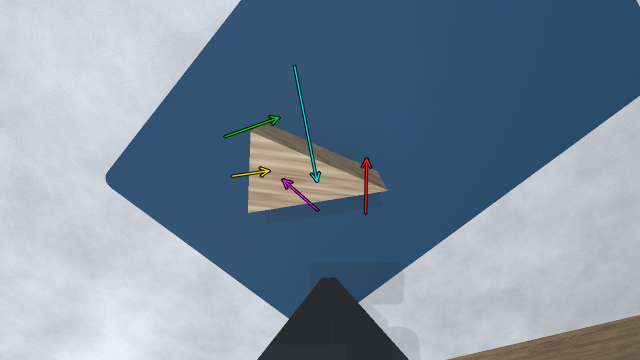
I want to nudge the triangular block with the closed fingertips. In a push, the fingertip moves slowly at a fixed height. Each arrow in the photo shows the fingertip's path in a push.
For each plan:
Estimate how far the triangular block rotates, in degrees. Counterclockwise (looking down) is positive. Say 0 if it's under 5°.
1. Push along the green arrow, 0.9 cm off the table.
-35
